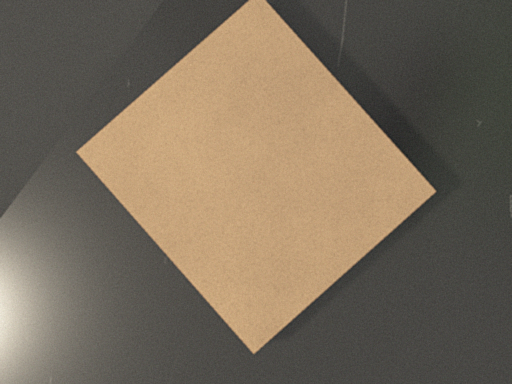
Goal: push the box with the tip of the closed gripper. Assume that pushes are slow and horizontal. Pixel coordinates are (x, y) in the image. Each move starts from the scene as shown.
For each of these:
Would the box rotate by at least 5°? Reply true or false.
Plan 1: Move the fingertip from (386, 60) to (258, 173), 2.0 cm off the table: false
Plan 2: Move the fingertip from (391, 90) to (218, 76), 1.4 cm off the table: true
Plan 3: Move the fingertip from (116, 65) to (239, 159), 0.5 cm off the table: false
